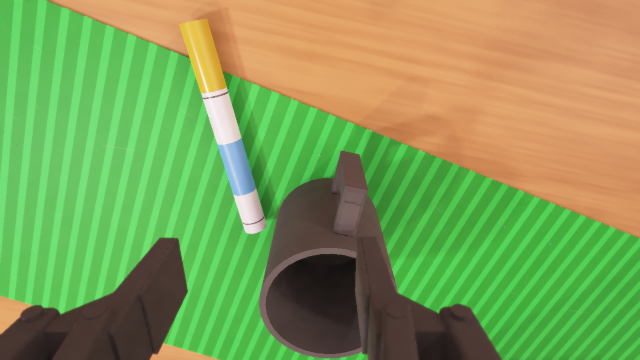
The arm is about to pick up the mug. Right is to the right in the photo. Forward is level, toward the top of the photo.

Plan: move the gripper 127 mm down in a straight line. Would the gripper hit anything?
Yes
